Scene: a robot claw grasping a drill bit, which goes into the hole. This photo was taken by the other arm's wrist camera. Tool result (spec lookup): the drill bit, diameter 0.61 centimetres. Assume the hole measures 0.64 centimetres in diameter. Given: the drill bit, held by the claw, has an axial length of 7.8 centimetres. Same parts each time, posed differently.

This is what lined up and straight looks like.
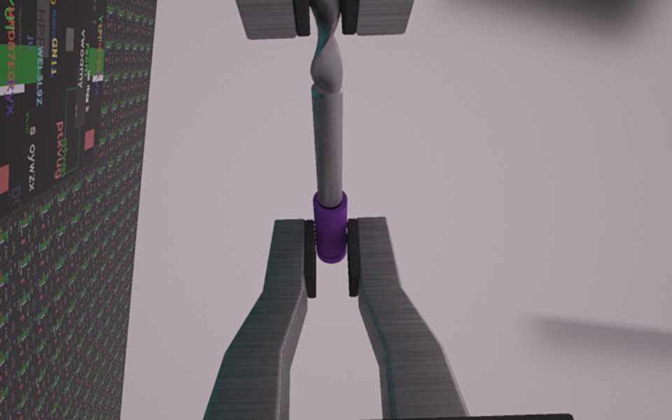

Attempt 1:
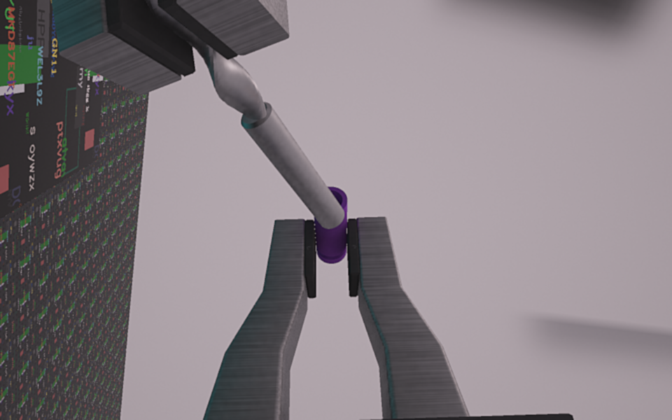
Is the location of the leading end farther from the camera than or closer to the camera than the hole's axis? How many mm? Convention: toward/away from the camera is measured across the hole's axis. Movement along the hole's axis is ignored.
10 mm closer

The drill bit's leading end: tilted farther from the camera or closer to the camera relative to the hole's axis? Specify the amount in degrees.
1° farther
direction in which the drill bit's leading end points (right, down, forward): [0.38, 0.53, 0.76]

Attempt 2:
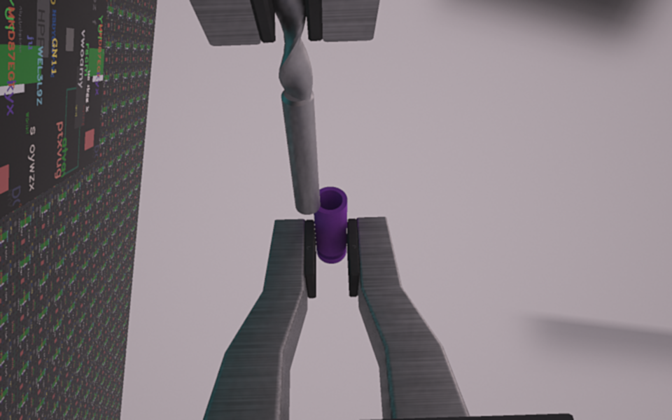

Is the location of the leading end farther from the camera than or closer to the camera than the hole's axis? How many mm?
3 mm closer

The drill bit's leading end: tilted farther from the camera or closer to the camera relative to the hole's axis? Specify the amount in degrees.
0°
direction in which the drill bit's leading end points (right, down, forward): [0.01, 0.60, 0.80]

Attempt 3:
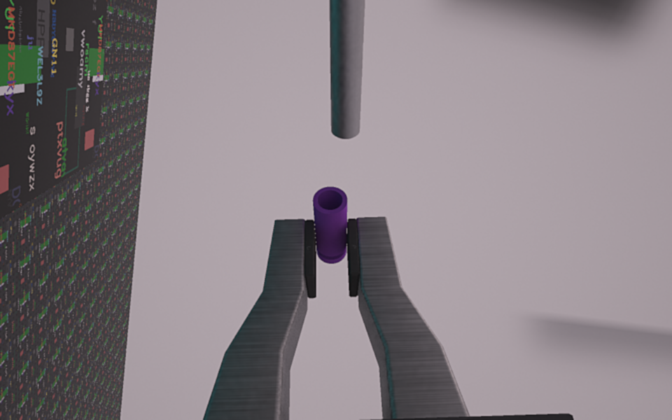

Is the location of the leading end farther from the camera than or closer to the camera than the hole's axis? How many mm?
0 mm

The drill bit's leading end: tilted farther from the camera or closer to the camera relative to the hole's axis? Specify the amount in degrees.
8° closer
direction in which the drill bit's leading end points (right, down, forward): [0.00, 0.70, 0.71]

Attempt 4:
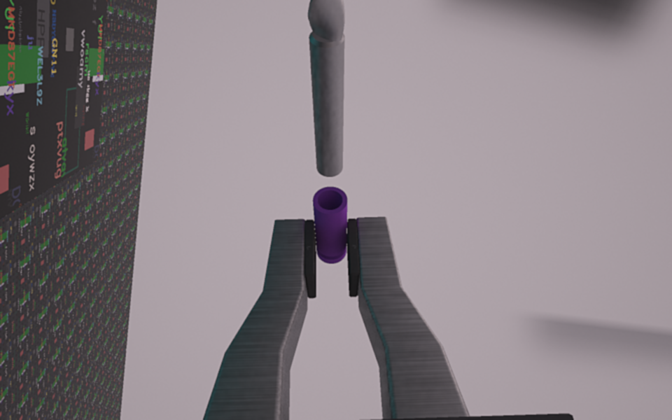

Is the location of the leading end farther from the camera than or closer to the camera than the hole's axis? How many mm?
0 mm

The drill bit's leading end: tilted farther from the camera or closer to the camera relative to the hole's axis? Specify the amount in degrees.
1° farther
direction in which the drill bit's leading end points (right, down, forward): [0.00, 0.58, 0.81]

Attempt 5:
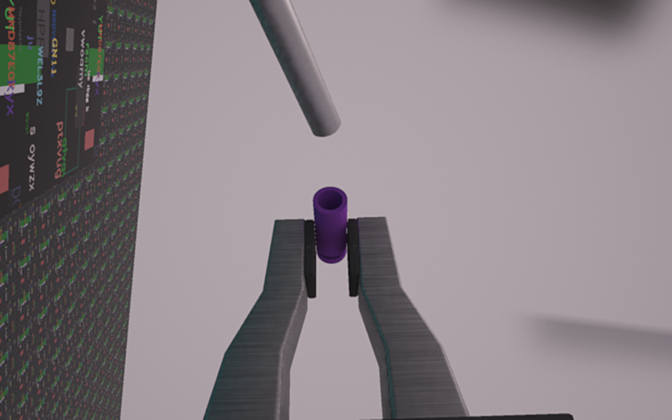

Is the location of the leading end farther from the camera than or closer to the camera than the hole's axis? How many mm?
3 mm closer

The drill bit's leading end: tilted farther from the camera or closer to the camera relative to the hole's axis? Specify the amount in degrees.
8° closer
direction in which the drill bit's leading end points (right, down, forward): [0.34, 0.66, 0.67]

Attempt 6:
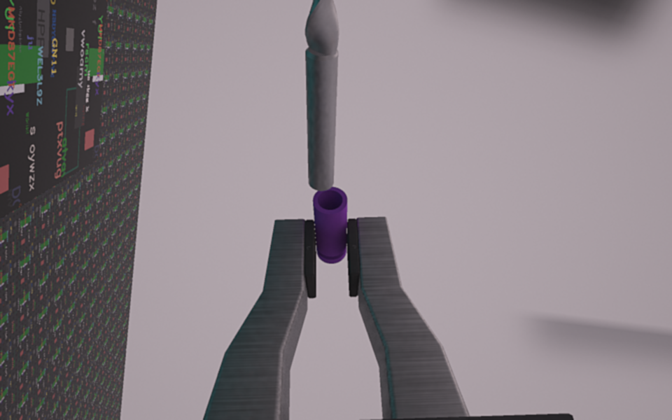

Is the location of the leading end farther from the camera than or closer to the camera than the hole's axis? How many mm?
0 mm

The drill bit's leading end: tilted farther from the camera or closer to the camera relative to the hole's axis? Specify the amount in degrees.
5° closer
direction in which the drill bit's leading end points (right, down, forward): [-0.03, 0.66, 0.75]

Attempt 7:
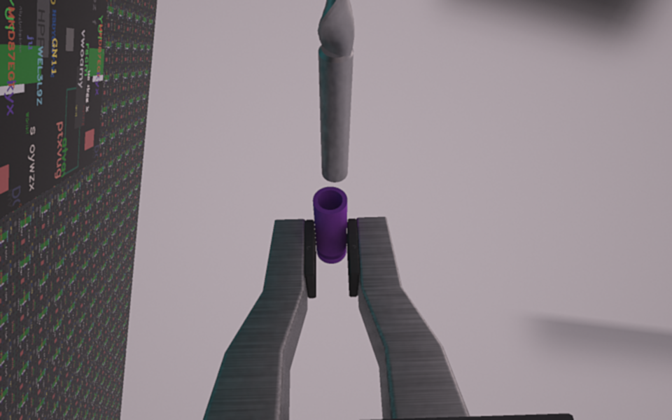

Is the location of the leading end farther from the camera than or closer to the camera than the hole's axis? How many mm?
0 mm

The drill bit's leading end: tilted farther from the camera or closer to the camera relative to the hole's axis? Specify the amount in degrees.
3° farther
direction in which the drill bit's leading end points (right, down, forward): [-0.01, 0.55, 0.84]
